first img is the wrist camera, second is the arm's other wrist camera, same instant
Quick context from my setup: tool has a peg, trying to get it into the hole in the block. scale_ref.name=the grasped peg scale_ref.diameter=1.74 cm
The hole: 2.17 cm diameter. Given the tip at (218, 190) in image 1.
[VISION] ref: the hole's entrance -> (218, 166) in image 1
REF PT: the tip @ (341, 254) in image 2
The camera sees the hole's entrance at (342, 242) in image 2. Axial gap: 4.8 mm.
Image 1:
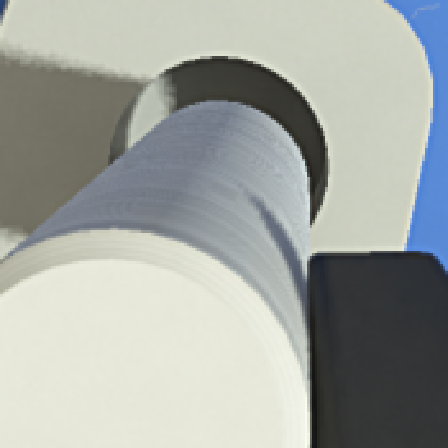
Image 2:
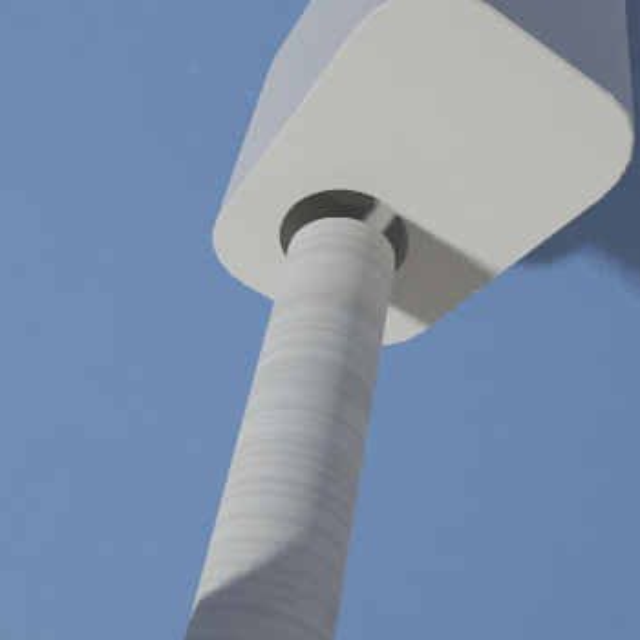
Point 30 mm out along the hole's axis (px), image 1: (202, 203)
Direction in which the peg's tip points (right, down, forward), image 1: [0.00, 0.01, 1.00]
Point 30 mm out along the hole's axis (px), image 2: (312, 381)
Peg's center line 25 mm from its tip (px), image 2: (316, 373)
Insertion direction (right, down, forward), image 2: [0.25, -0.82, 0.51]
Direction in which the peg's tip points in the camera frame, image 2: [0.24, -0.83, 0.51]
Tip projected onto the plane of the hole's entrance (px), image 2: (346, 234)
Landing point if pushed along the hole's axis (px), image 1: (220, 185)
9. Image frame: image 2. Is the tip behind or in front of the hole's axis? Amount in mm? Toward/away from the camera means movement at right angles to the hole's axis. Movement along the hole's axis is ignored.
1.8 mm in front
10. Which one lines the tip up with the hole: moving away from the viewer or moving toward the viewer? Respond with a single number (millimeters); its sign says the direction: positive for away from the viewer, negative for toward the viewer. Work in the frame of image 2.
1.8
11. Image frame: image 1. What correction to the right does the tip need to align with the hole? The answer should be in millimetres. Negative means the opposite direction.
-0.2
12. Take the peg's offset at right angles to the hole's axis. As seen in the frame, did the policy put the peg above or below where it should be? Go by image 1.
Below
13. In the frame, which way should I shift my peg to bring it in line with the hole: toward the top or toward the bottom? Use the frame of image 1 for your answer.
top
